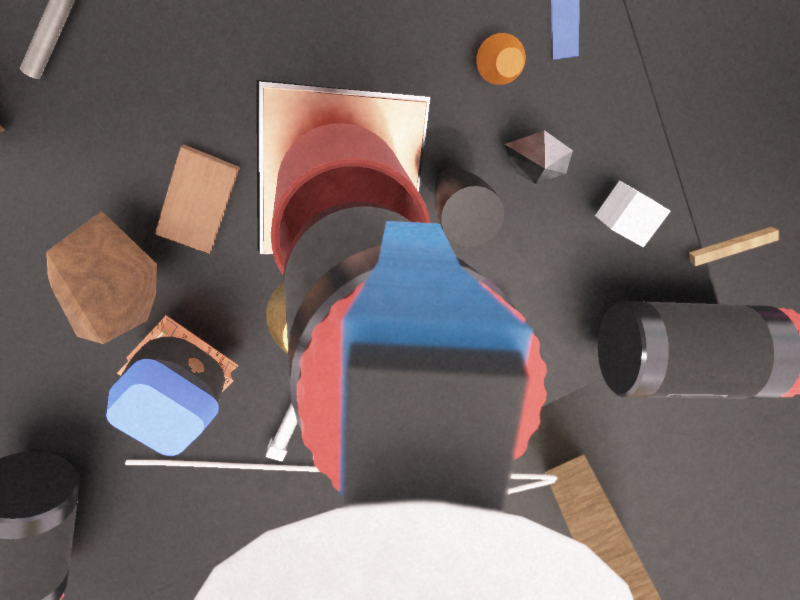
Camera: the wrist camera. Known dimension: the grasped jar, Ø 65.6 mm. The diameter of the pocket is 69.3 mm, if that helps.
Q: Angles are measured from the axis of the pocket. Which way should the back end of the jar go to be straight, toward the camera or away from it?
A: Away from the camera, by 9.4°.

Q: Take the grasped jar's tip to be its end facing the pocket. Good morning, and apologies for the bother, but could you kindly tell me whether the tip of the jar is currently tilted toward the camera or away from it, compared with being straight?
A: Away

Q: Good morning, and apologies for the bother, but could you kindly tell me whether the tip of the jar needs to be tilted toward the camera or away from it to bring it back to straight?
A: Toward

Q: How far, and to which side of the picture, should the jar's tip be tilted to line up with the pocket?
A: 4.7° to the right

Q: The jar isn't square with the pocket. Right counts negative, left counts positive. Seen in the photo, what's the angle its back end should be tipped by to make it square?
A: 4.7°

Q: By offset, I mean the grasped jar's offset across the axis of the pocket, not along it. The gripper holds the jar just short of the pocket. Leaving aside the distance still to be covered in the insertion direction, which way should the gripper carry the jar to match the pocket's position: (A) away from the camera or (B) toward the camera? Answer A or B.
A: B

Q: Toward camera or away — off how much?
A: 7.1 mm away from the camera.

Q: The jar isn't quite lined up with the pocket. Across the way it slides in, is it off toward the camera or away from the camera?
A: away
